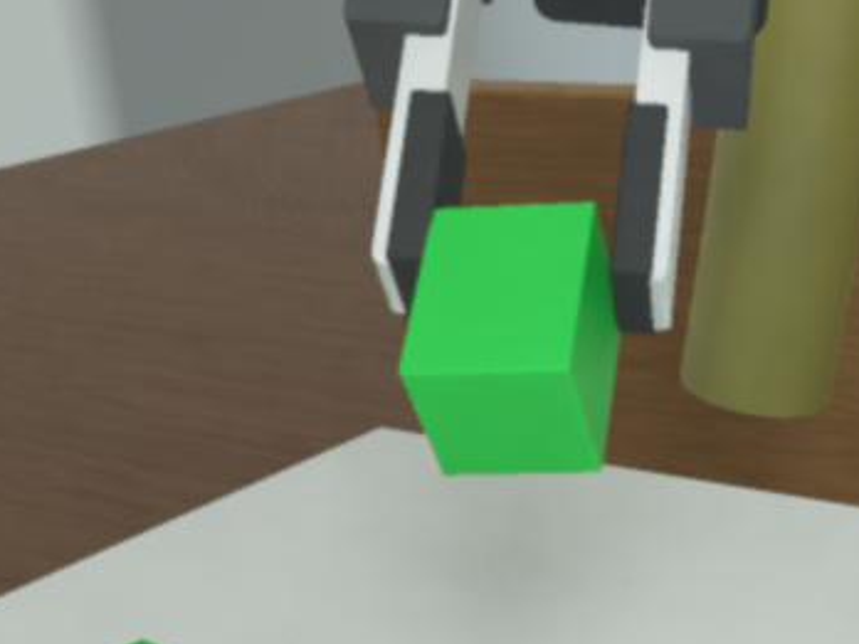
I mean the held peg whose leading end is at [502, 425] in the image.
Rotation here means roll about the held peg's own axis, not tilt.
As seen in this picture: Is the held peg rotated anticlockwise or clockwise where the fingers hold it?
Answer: Anticlockwise
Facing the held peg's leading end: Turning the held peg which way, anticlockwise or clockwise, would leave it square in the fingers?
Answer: Clockwise
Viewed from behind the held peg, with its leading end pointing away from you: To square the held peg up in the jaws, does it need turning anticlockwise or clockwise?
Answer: Anticlockwise
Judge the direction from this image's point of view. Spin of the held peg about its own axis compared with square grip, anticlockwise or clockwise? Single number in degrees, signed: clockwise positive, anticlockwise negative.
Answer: -8
